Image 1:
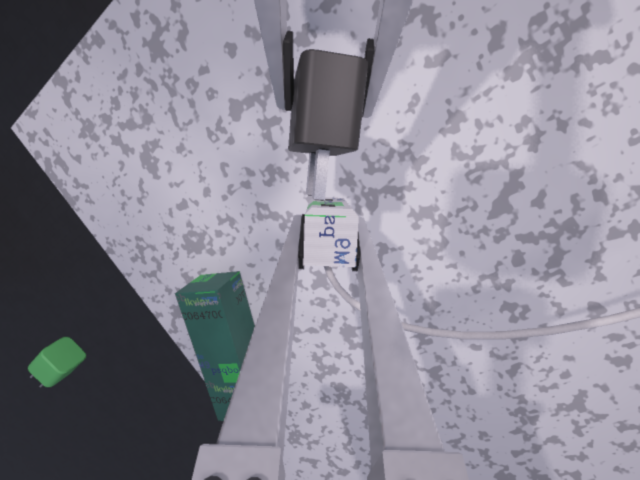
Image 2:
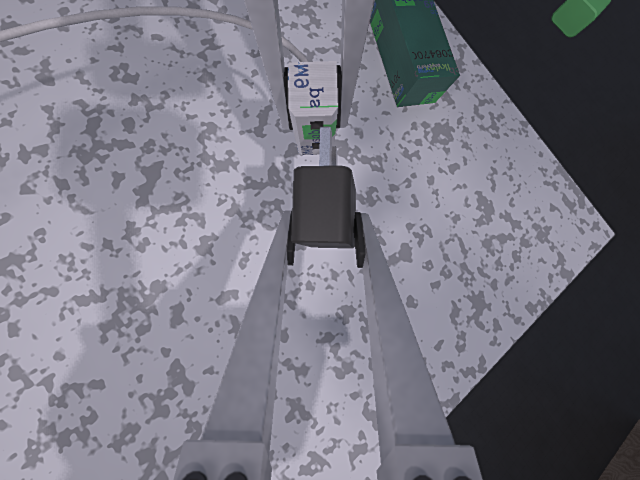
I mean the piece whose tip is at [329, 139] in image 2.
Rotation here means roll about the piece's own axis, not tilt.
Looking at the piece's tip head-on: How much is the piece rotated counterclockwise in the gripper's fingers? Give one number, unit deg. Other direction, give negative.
-10
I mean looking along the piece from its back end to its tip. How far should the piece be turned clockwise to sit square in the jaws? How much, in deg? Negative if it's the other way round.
10
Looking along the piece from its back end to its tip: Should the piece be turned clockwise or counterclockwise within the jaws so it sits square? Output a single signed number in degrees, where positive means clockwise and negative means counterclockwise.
10
